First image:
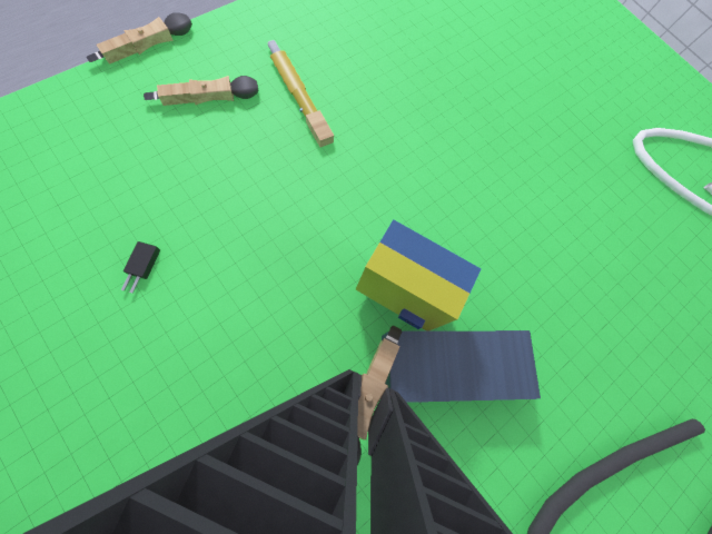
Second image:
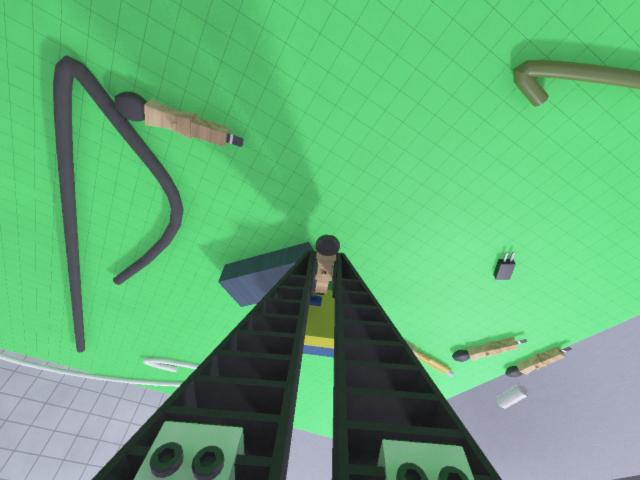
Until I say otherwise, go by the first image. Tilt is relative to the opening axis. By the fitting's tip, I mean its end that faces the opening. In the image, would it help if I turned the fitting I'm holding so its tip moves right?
Yes

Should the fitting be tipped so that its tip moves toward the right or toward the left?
Its tip should move toward the right.

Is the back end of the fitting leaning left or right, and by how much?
Right, 4°

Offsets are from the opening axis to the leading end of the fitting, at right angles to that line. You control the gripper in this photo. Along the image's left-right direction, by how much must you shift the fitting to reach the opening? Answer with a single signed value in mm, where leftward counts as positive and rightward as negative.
-3 mm

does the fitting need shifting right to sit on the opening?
yes

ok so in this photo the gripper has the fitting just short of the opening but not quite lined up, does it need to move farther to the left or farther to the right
farther to the right

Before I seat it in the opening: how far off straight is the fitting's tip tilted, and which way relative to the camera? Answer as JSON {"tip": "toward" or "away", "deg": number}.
{"tip": "away", "deg": 8}

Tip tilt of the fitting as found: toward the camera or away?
As found, the tip is tilted 8° away from the camera.

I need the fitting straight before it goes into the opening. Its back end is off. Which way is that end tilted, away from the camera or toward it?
Toward the camera.
